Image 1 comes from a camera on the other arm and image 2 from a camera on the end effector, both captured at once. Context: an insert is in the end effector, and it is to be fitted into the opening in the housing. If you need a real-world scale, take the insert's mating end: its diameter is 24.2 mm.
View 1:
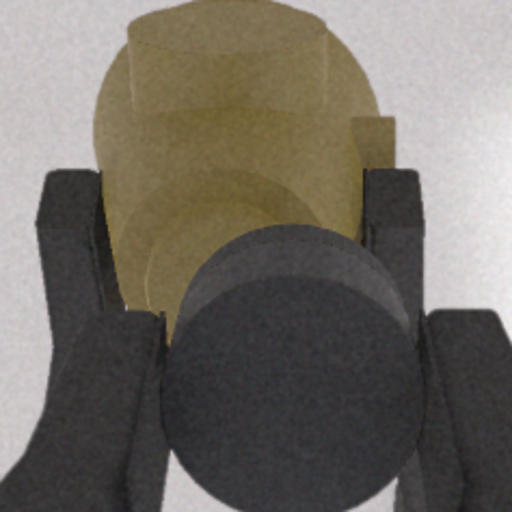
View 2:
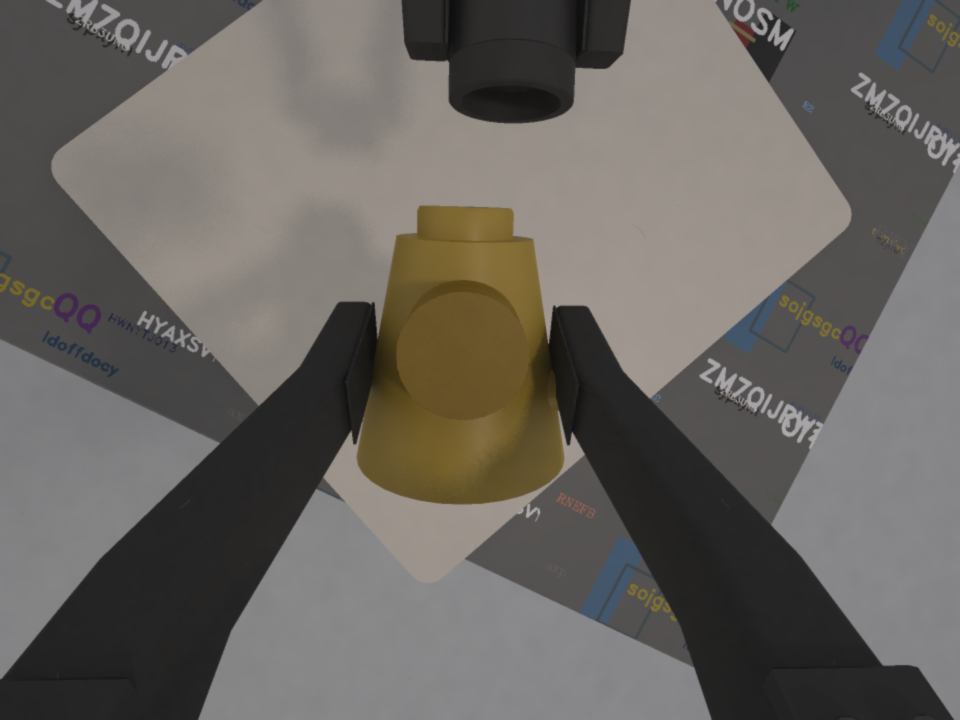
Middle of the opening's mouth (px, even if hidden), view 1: [292, 337]
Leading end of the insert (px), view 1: [223, 293]
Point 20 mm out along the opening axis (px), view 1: [292, 293]
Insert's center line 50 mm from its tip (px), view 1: [235, 175]
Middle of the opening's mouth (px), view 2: [510, 104]
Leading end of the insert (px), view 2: [465, 207]
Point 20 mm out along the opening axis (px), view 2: [508, 187]
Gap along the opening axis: 0.0253 m
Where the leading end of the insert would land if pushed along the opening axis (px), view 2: [468, 100]
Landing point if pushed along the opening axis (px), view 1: [213, 349]

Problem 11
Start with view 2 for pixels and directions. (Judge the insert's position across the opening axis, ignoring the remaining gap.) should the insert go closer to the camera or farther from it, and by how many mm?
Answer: farther from the camera, 2.0 mm

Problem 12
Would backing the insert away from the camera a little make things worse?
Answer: No

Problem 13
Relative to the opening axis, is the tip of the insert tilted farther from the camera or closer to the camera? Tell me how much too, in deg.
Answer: Closer, 9 degrees

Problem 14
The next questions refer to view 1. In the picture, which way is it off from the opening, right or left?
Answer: left

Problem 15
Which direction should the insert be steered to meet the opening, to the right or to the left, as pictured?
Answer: It should be steered to the right.

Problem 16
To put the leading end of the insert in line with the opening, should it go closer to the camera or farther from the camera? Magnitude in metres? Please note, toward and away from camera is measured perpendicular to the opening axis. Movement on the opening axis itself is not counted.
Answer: Closer, 0.0026 m

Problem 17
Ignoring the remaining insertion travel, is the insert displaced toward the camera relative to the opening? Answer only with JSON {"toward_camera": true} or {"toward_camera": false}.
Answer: {"toward_camera": false}
